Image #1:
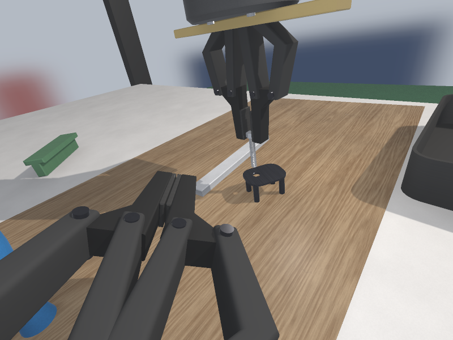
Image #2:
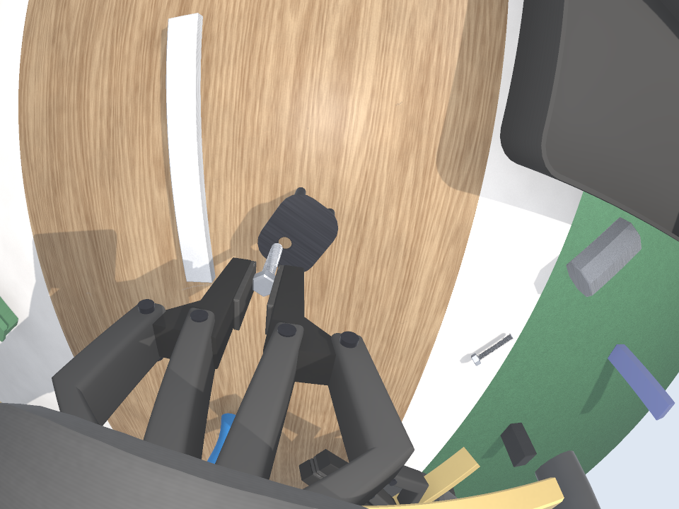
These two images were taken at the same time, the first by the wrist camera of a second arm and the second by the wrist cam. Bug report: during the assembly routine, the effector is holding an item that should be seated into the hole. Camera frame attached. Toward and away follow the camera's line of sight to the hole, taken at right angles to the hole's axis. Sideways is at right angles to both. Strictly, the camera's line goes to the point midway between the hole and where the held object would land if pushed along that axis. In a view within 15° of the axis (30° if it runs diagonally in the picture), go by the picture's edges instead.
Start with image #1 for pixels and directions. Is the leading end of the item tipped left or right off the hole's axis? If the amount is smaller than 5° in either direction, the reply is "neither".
neither
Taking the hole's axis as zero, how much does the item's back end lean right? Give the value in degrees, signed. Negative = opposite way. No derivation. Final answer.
0
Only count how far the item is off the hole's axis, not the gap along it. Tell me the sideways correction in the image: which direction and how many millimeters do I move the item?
Right, 1.4 mm
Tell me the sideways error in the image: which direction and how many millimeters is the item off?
Left, 1.4 mm
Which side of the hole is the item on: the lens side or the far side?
the far side
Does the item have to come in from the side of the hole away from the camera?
Yes
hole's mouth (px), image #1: (256, 174)
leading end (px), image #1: (254, 166)
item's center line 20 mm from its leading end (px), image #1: (252, 145)
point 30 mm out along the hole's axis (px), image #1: (253, 143)
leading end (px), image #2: (277, 248)
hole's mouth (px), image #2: (284, 243)
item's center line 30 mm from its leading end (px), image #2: (264, 282)
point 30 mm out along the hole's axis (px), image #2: (274, 275)
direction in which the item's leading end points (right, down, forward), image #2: [-0.02, -0.43, 0.90]
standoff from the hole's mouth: 7.3 mm
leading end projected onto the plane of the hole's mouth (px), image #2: (279, 241)
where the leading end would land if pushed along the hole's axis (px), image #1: (254, 173)
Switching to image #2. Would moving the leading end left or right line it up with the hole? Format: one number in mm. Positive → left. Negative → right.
-2.6
